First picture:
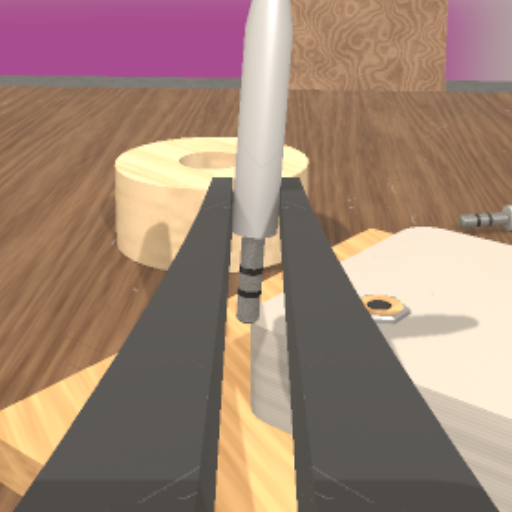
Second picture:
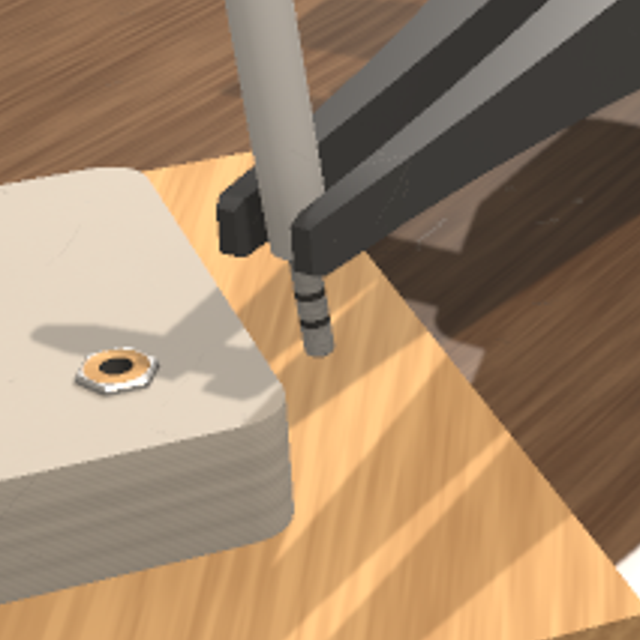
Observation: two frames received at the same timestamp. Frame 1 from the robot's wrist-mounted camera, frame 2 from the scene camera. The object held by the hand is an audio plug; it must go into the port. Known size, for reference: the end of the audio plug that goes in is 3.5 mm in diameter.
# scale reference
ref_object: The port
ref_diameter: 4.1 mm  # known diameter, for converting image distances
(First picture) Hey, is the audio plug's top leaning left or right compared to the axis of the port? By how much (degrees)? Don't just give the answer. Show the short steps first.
Tip at [247, 320]
30 mm back along its center line: [261, 126]
If it were straight, that would be at [247, 128]
The difference has a component of 13.9 px right
At about 6.79 px/mm, that's 13.9 / 6.79 = 2.0 mm
Its top leans asin(2.0 / 30) = 4° that way, so its tip points left
Answer: 4 degrees right
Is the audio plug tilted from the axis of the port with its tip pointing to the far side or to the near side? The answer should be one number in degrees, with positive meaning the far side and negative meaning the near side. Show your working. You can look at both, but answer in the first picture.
If it were straight, the audio plug would be seen about 65° from end-on
It's seen about 68° from end-on
Its top leans 68 - 65 = 3° to the far side, so its tip points to the near side
Answer: -3
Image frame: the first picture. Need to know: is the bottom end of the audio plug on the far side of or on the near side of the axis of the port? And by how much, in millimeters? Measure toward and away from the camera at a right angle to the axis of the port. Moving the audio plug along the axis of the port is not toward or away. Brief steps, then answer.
The first picture: tip at [247, 320], port at [379, 305]
The second picture: tip at [320, 352], port at [116, 366]
Let g be the gap along the axis, d the offset away from the first picture's camera, and s the offset to the right in the first picture
s ≈ -20.7 mm
In the first picture it looks -3.4 mm out along the axis: 0.91 g + 0.41 d + 0.03 s = -3.4
In the second picture it looks -1.1 mm out along the axis: 0.86 g - 0.36 d + 0.35 s = -1.1
Solving: g = 2.2 mm, d = -11.7 mm
Answer: 11.7 mm to the near side
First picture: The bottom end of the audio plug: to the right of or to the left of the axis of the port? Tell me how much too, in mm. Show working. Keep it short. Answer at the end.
Tip at [247, 320], port at [379, 305]
Gap along the axis ≈ 2.2 mm
Pushed straight in, it lands at [247, 334]
Its miss has a component of 131.4 px left
Scale that way ≈ 6.35 px/mm
Offset = 131.4 / 6.35 = 20.7 mm
Answer: 20.7 mm left
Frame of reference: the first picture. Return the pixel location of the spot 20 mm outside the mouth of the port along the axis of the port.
[382, 187]
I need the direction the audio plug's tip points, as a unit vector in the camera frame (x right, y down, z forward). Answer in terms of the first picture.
[-0.07, 0.99, 0.12]
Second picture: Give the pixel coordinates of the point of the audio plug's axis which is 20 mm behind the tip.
[293, 197]
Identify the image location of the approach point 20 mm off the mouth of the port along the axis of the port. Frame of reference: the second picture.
[97, 211]
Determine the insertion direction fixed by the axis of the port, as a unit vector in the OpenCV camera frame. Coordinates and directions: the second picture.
[0.03, 0.84, 0.55]
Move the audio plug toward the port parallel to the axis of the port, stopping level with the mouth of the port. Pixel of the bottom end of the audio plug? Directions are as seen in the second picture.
[321, 368]
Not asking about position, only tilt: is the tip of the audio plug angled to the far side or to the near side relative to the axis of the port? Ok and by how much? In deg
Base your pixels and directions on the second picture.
0 degrees
